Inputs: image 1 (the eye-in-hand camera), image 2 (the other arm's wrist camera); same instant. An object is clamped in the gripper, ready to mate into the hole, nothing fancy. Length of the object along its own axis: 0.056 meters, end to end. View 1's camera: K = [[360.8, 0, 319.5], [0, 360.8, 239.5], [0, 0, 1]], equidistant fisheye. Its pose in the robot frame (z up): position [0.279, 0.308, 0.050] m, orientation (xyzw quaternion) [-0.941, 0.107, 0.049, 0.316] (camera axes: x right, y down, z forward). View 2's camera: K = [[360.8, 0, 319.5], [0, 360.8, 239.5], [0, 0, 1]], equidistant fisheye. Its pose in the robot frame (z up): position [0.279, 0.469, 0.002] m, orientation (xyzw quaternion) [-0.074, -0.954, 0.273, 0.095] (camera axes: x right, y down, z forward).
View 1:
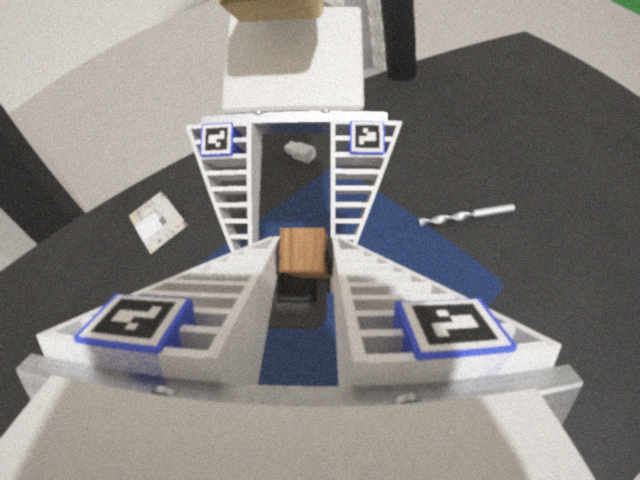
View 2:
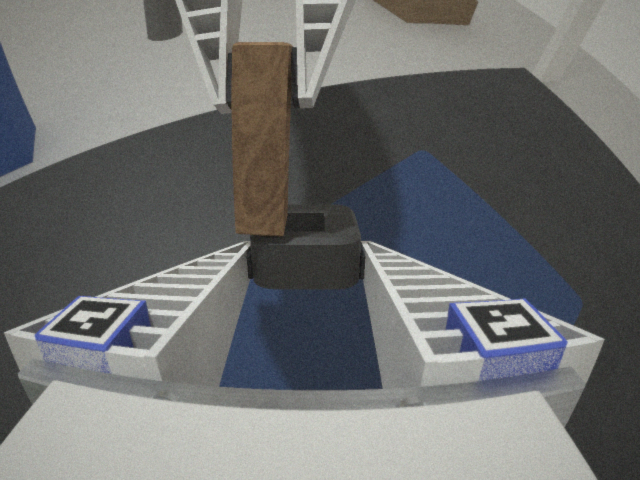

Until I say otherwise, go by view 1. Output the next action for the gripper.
Tilt the object's back end 3.3 degrees right and 7.3 degrees down in the image, pivoting on its tip. Move the object 10.0 mm left and 10.2 mm down in the image. Then guide it straight in.
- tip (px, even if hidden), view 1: (317, 262)
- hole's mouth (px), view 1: (297, 283)
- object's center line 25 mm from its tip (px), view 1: (311, 258)
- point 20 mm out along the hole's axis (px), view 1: (292, 288)
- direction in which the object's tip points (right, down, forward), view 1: [0.09, 0.14, 0.99]
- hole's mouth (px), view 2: (295, 221)
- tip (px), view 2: (262, 225)
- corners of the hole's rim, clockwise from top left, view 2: (271, 213), (324, 212), (324, 231), (263, 231)
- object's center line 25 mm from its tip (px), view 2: (262, 149)
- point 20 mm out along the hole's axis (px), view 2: (294, 164)
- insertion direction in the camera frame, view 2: [0.00, 0.93, 0.37]
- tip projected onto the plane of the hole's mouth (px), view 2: (263, 232)
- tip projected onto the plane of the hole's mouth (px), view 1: (317, 262)
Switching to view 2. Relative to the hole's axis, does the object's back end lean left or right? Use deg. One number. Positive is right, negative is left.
2.5
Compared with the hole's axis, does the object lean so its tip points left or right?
left
